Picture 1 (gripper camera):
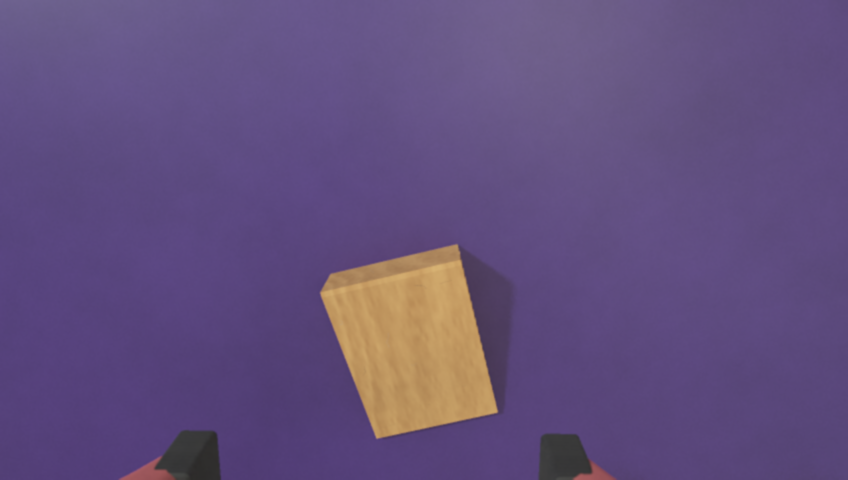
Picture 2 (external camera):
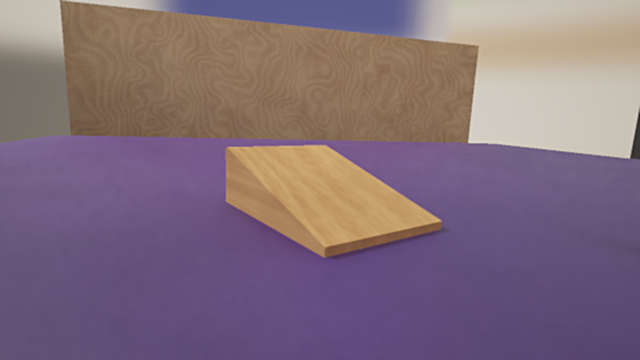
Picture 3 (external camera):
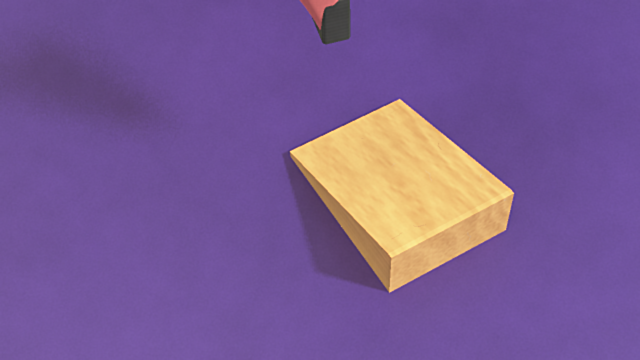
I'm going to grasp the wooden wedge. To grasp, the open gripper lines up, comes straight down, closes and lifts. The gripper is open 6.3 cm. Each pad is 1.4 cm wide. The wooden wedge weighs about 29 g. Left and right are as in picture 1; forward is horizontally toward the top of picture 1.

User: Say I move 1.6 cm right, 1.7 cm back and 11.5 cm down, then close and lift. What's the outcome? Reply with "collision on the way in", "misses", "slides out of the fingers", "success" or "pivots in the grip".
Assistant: collision on the way in
